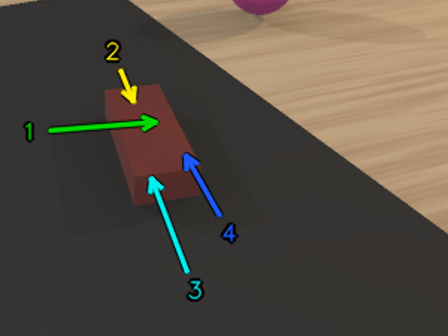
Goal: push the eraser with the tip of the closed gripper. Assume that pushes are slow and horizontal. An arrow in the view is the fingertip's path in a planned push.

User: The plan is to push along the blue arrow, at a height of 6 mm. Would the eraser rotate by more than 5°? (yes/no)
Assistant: yes
